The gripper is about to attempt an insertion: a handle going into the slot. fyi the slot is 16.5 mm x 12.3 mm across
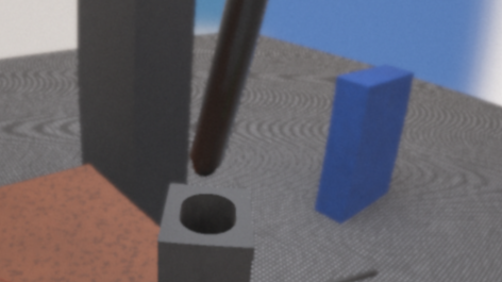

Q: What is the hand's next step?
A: Swing the handle's back end 9° left and 11° away from the camera, pivoting on its bottom. Turn it 10° counterclockwise, as seen from its back end. Shift the handle 4.7 mm away from the camera. Then guide it straight in.
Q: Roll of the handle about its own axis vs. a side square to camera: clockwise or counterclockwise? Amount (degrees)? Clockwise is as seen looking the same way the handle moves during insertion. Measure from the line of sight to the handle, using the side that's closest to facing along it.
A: Clockwise, 5°
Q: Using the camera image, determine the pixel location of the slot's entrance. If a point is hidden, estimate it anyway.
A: (208, 212)
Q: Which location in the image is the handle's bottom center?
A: (204, 166)
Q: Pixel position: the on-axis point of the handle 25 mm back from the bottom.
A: (234, 52)
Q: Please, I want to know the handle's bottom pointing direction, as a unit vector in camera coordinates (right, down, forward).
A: [-0.20, 0.85, 0.49]
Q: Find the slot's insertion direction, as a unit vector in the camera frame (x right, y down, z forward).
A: [-0.06, 0.95, 0.31]
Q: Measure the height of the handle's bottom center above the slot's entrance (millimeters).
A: 13.8 mm
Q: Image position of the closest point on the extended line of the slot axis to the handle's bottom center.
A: (211, 156)
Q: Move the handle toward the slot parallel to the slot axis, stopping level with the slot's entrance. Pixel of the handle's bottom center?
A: (201, 224)
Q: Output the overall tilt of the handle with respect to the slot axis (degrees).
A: 14°
